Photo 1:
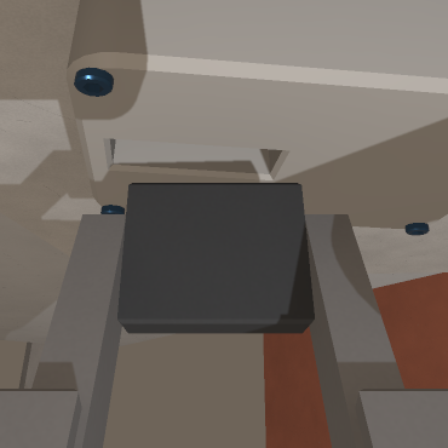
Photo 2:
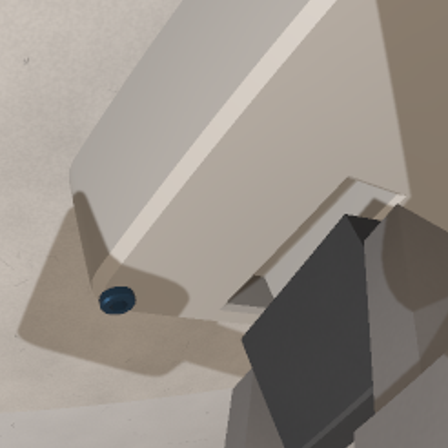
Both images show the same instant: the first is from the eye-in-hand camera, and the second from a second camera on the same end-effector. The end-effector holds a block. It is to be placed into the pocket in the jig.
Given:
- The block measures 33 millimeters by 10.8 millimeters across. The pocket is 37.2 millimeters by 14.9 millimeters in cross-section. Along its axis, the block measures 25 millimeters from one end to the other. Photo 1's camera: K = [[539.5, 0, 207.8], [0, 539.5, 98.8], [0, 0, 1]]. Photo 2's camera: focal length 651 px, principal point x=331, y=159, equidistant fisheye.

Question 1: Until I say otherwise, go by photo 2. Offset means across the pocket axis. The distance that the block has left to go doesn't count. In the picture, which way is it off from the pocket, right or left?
left
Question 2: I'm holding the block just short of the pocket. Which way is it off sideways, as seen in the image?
Left.
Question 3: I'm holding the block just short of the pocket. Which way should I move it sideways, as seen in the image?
Right.
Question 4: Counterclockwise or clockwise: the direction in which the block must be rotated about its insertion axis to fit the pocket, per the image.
clockwise
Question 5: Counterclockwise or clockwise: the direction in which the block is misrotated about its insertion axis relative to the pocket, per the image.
counterclockwise
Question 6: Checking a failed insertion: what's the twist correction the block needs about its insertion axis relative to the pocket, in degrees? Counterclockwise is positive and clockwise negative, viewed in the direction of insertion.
-6.1°
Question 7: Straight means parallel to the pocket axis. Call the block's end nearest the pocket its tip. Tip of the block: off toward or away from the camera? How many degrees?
Away, 2.3°
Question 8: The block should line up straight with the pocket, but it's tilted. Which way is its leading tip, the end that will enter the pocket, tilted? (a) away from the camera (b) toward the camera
a
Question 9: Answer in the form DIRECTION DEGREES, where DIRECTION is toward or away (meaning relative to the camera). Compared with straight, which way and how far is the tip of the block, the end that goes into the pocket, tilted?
away 2.3
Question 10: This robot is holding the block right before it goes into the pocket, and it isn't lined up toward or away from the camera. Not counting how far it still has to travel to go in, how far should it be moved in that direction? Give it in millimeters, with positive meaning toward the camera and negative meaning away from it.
-9.4 mm
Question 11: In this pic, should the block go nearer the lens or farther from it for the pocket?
Farther
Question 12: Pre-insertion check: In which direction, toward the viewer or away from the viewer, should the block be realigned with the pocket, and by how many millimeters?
Away from the viewer, 9.4 mm
